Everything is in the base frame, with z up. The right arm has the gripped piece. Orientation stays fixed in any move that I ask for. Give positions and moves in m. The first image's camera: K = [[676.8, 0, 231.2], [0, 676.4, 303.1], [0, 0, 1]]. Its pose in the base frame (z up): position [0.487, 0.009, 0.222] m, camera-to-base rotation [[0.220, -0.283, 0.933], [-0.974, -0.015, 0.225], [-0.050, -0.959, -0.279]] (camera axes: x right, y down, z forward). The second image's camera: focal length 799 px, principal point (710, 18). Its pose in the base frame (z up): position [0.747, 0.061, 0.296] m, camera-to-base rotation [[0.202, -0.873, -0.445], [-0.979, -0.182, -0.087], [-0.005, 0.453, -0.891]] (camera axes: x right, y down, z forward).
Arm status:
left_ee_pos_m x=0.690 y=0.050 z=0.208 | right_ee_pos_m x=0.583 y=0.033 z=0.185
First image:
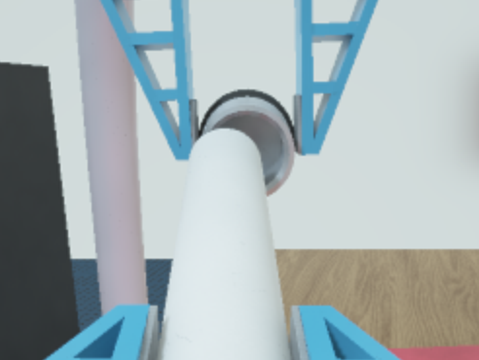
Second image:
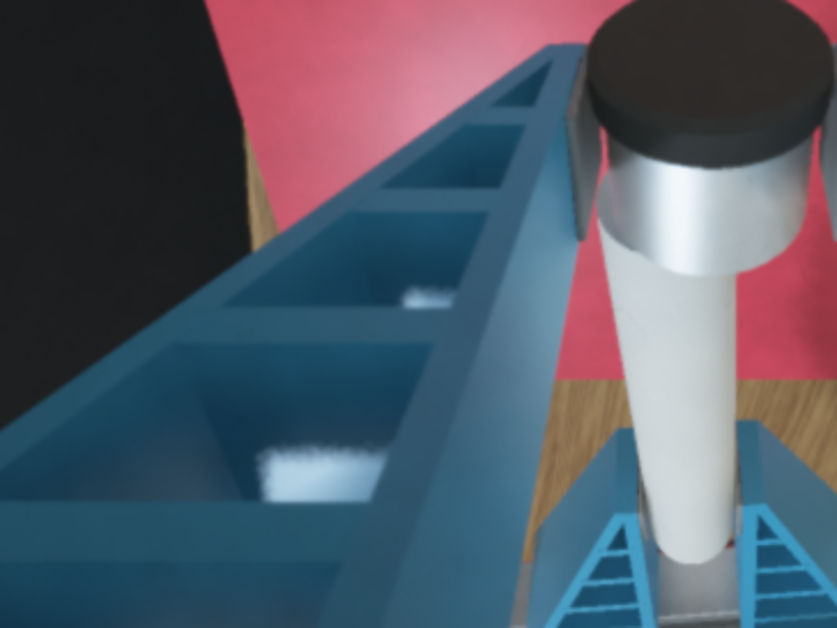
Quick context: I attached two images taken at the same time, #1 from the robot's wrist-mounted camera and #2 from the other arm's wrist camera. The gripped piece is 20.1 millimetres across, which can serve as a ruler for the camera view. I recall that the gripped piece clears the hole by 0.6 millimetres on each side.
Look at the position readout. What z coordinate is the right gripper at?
0.185 m
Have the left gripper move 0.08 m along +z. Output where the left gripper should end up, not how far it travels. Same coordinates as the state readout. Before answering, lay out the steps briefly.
Now at x=0.690 y=0.050 z=0.208
Move by x=0.000 y=0.000 z=0.080
x: 0.690 + 0.000 = 0.690
y: 0.050 + 0.000 = 0.050
z: 0.208 + 0.080 = 0.288
Final answer: x=0.690 y=0.050 z=0.288
